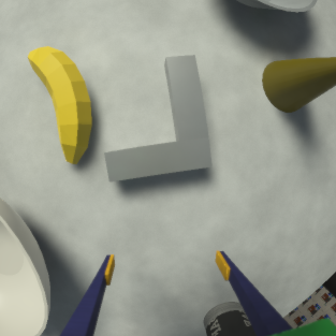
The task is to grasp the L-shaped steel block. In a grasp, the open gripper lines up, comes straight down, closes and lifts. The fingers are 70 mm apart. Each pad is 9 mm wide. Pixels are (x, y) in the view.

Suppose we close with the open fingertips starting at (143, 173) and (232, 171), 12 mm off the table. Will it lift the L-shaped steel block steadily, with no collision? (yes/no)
no
